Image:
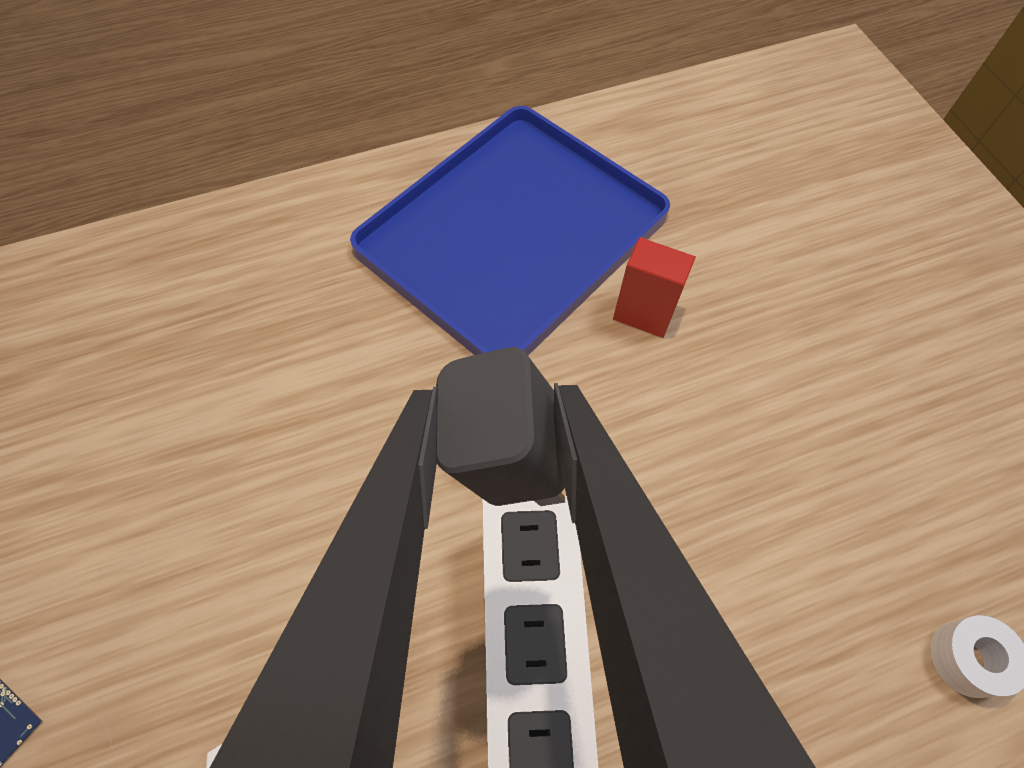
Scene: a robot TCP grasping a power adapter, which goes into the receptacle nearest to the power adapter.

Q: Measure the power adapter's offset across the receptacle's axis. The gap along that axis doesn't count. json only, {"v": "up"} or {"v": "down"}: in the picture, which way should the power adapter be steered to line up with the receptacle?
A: {"v": "up"}
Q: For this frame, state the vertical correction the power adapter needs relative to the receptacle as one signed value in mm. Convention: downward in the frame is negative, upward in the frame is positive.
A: +5.5 mm
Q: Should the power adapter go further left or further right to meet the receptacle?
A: left
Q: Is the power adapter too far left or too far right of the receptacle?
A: right
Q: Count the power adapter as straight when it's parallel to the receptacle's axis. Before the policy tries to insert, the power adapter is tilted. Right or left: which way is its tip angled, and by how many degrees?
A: Right, 21.8 degrees
